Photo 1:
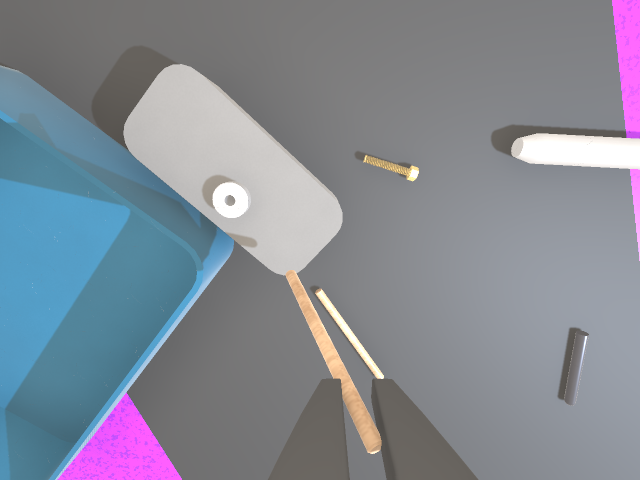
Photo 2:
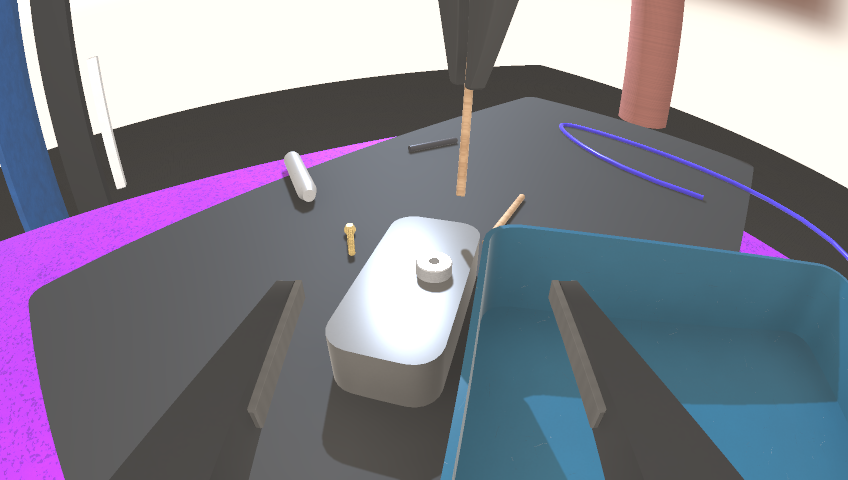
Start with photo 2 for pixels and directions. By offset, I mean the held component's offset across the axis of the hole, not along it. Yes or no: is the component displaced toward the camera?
No

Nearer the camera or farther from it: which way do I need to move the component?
Nearer the camera.

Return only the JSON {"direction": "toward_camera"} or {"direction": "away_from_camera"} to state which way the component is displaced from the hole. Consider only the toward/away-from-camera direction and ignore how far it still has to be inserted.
{"direction": "away_from_camera"}

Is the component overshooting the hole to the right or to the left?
right

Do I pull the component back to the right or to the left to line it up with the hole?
left

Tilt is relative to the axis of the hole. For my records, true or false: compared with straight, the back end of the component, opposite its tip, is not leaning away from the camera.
False

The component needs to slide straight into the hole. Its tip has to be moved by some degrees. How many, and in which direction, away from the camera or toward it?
26.7 degrees, away from the camera.

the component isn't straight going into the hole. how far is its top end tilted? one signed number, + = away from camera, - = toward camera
+26.7°

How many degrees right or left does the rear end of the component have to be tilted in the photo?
2.4° left.

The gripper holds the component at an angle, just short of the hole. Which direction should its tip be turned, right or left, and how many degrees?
Right, 2.4 degrees

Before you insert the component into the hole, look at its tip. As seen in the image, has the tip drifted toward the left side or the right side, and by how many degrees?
The left side, 2.4 degrees
